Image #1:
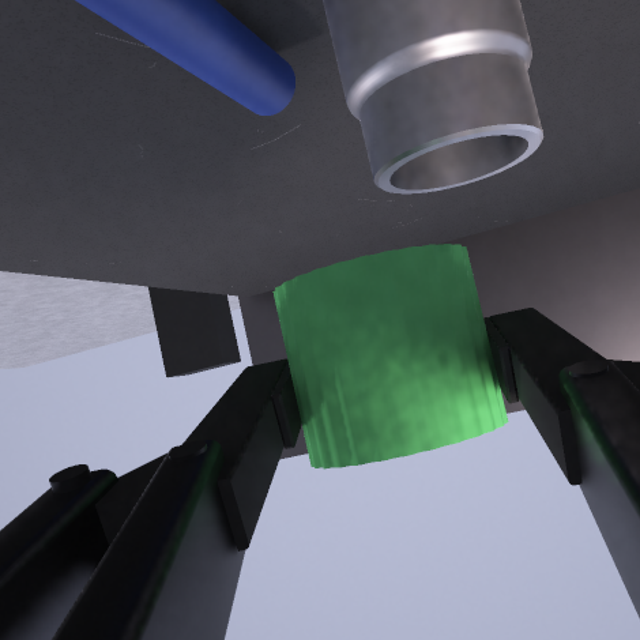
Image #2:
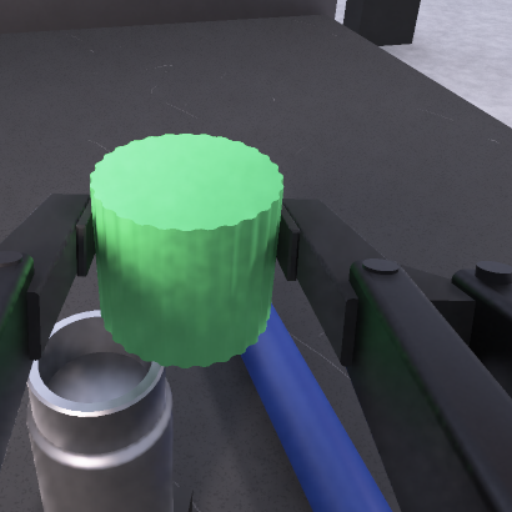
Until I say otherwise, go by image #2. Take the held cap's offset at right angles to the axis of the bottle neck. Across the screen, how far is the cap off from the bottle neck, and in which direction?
20 mm to the right
